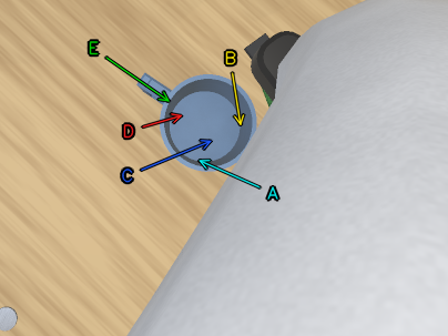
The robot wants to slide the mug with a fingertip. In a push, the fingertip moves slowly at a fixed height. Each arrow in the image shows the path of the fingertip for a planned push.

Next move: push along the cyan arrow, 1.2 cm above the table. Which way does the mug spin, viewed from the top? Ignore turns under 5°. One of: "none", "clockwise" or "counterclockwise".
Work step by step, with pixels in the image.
The push goes from [259, 187] to [200, 160].
In the image, it goes mostly left.
The center of mass is at [200, 120].
The push's line passes below the center of mass.
Pushing left, below the center of mass, turns it clockwise.
Answer: clockwise
